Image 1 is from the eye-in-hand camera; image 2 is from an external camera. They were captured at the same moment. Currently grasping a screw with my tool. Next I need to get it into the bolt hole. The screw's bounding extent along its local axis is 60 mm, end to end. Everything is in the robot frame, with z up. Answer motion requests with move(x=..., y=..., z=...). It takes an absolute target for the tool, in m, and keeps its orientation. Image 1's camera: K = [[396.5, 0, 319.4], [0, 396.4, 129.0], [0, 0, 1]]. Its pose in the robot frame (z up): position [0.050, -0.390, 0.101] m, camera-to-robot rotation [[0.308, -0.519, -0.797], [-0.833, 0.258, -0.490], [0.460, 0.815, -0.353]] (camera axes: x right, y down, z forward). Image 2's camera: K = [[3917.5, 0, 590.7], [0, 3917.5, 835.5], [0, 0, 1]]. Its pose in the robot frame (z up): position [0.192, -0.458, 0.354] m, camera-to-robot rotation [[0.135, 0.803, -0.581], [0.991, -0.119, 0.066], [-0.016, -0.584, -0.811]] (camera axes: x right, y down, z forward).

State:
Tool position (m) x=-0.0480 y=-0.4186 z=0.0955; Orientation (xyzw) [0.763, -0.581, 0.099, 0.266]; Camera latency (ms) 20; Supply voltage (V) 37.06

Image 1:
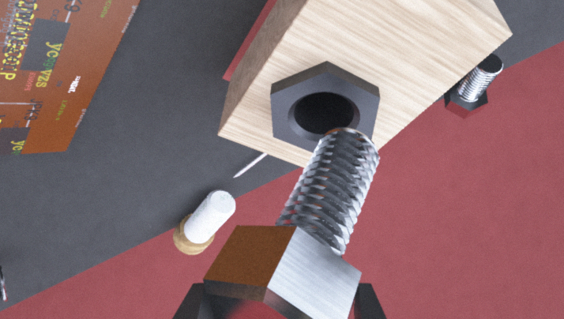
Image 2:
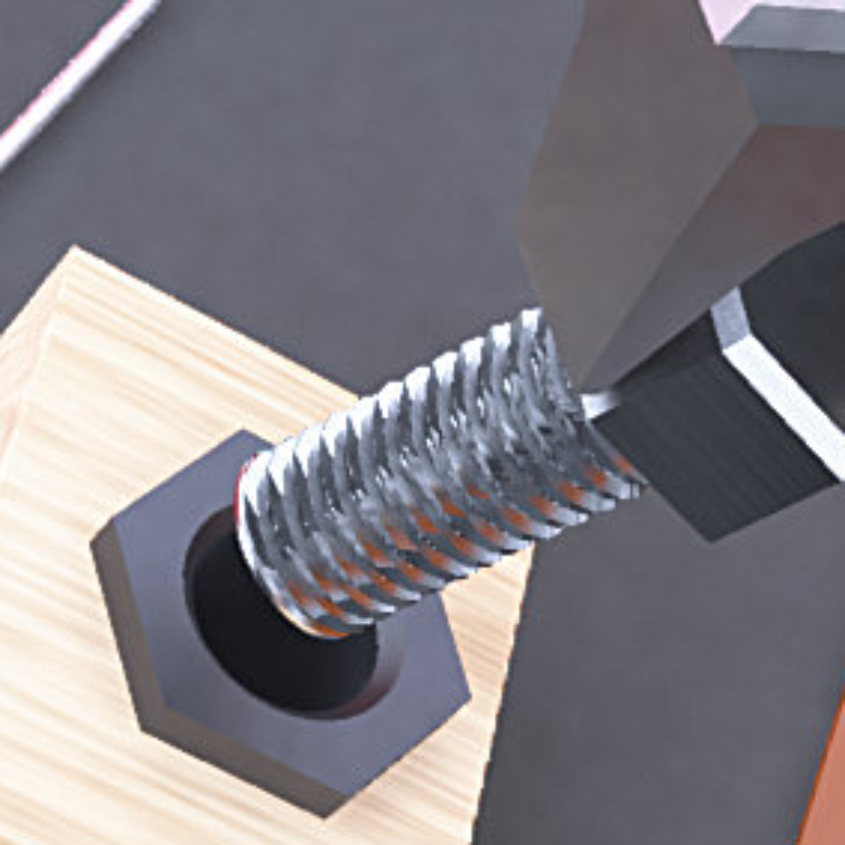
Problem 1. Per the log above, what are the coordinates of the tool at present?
x=-0.0480 y=-0.4186 z=0.0955
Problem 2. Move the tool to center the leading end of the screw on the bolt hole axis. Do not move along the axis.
move(x=-0.0512, y=-0.4119, z=0.0919)
